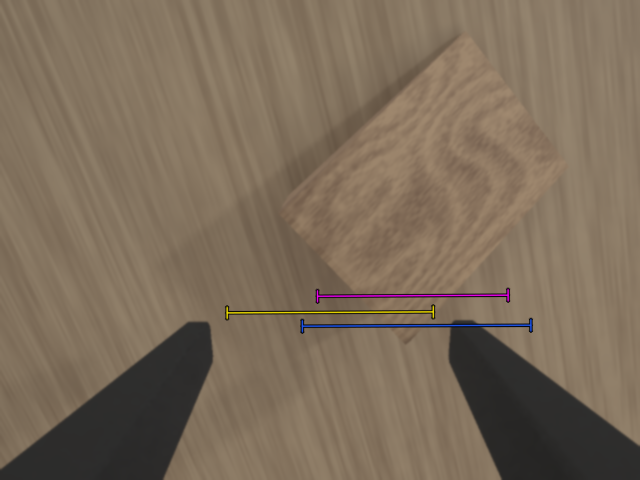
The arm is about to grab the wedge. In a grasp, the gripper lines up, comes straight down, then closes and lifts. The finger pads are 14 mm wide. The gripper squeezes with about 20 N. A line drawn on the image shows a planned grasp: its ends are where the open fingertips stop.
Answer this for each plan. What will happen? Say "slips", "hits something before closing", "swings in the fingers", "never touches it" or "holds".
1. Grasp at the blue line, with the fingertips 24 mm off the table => slips
